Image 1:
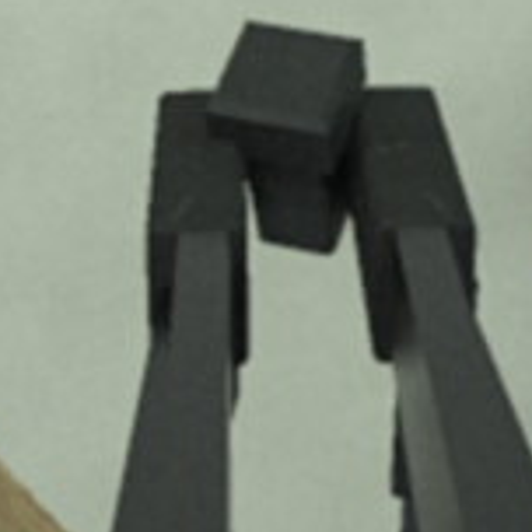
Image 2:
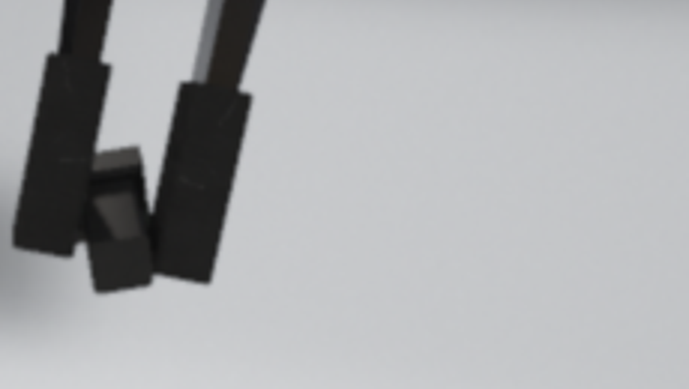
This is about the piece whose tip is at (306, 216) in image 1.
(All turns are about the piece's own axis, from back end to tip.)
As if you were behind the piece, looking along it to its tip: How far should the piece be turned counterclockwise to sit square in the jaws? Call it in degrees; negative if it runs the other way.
+20

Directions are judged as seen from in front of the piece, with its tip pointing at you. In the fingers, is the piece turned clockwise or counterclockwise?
Counterclockwise

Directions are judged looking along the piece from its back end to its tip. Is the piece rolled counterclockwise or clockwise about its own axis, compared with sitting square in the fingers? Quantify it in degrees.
Clockwise, 20 degrees
